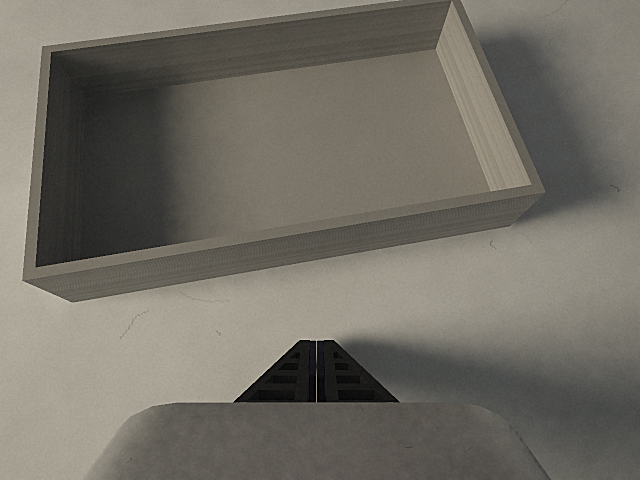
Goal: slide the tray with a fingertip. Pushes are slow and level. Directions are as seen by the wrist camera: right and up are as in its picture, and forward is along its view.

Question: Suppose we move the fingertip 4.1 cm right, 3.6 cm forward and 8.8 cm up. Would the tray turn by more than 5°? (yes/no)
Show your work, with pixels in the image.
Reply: The push goes from [316, 355] to [406, 144].
In the image, it goes mostly up.
The center of mass is at [279, 145]. Projected to the push's height, it's at [280, 151].
The push's line passes right of the center of mass.
Pushing up, right of the center of mass, turns it counterclockwise.
Answer: yes

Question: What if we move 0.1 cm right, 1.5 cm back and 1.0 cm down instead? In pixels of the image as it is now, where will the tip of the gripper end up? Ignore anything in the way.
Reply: [320, 398]

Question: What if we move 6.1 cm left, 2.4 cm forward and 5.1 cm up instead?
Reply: [177, 224]

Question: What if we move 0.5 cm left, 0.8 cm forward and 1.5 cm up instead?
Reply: [305, 313]

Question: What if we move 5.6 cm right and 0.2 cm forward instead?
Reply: [464, 354]

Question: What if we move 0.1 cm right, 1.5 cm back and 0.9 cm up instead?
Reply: [319, 340]
